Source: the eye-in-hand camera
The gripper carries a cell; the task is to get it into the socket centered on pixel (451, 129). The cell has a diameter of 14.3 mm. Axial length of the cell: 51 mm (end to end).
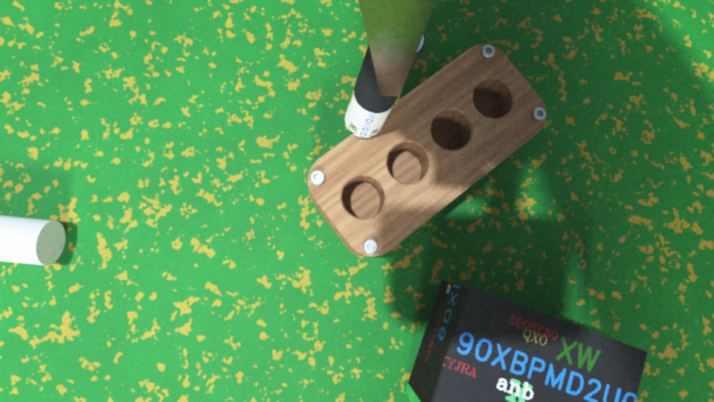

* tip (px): (363, 120)
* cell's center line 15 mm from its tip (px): (371, 100)
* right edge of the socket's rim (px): (471, 129)
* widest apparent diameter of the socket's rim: 42 px
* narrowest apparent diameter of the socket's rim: 39 px
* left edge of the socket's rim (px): (431, 128)
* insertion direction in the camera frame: [-0.08, 0.13, 0.99]
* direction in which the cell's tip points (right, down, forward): [-0.18, 0.27, 0.95]
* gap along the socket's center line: 1.3 mm
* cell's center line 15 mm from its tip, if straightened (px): (367, 106)
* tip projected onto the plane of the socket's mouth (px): (363, 121)

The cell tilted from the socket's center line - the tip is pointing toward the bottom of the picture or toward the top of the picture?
down

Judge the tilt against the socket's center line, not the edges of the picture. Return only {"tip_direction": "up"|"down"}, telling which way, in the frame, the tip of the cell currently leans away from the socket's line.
{"tip_direction": "down"}

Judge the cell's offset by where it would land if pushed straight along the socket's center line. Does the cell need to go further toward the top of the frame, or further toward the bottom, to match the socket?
Further toward the bottom

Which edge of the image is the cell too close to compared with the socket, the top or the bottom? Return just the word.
top

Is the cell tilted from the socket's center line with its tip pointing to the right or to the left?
left

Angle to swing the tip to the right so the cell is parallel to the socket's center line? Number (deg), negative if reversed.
+6
